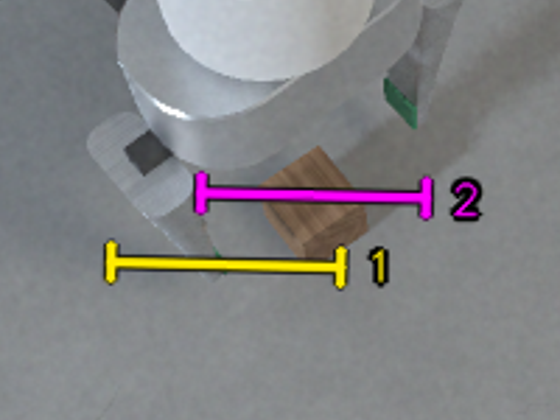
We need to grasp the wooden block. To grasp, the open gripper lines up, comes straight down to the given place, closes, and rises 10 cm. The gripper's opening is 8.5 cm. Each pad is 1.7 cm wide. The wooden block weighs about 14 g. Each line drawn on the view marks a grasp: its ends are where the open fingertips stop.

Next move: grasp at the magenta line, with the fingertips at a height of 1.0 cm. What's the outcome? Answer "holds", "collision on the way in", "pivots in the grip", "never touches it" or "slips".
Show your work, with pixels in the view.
Open fingertips: (201, 193) and (426, 198)
Way in: clear.
The fingers overlap it by 1.8 cm from their tips.
Width at the pads: 3.7 cm
Once gripped, the pads press on it about 10° from head-on.
Weight: about 14 g
Center of mass: (314, 209), 0.7 cm horizontally from the middle of where it's gripped
The pads can hold that.
Answer: holds
